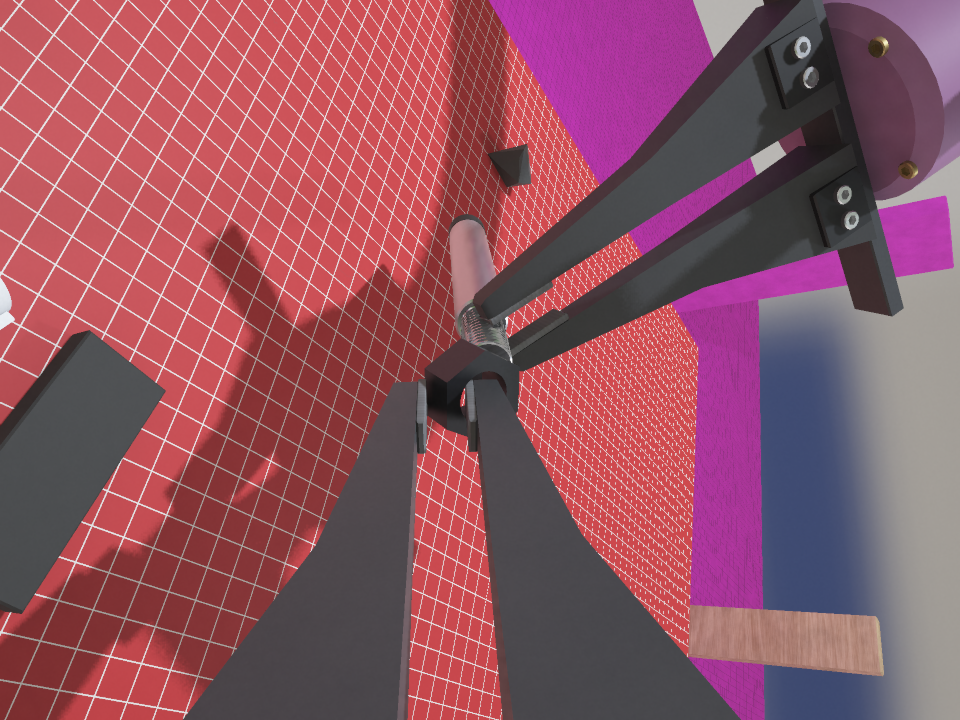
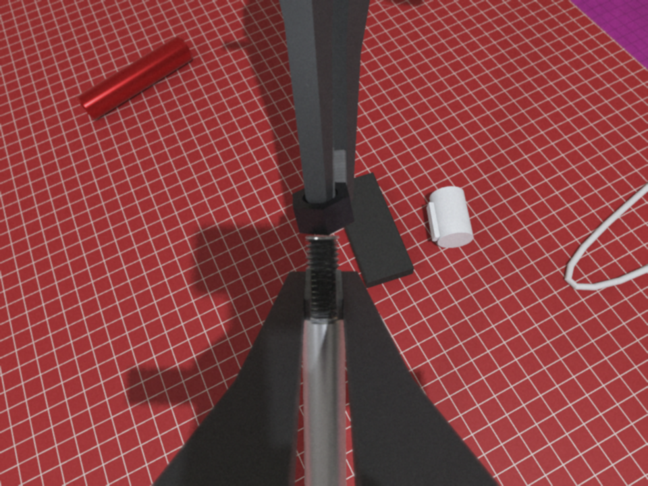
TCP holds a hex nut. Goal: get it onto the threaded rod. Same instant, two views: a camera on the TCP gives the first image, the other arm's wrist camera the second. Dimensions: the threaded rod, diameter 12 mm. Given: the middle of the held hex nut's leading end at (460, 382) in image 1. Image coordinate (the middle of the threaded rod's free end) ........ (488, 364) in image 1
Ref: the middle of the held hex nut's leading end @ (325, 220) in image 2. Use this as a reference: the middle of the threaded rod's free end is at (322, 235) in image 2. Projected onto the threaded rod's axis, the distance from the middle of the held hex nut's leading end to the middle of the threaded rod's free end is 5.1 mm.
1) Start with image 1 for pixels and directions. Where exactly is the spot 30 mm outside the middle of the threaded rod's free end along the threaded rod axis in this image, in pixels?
(498, 426)
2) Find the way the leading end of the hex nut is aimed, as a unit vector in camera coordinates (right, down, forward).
[-0.55, -0.30, 0.78]
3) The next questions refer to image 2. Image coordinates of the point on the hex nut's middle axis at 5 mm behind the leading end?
(323, 208)
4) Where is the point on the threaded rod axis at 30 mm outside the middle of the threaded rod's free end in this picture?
(321, 146)
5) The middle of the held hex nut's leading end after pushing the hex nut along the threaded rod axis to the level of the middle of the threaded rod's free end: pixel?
(326, 234)
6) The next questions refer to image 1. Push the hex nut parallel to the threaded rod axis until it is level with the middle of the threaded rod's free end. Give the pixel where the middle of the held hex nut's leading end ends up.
(459, 373)
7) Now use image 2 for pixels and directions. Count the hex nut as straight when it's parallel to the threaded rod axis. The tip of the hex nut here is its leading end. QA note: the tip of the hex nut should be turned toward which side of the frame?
Left
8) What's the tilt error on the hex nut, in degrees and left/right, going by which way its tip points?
10.6° right
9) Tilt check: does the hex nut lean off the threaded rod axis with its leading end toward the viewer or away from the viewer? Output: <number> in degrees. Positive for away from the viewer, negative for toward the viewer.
+28.3
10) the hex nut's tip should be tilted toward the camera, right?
yes
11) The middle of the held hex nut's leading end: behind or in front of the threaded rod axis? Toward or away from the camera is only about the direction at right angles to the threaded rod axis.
behind
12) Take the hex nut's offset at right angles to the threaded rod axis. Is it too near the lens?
No
